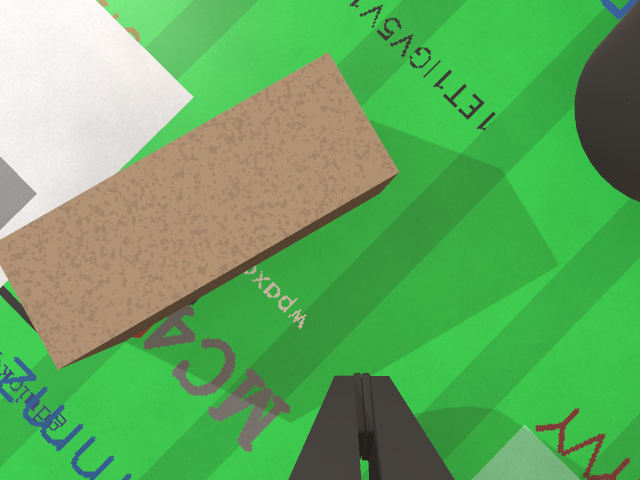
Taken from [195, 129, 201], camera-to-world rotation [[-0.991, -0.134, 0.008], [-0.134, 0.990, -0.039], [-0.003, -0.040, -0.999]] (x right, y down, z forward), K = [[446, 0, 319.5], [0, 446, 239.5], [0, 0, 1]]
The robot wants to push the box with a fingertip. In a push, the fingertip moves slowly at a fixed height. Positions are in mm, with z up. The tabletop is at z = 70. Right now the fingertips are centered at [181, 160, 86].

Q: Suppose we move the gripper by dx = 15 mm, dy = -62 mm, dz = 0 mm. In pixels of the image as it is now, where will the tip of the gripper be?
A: [332, 140]

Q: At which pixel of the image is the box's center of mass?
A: [212, 215]

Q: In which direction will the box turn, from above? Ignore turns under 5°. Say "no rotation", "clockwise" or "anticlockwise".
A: anticlockwise
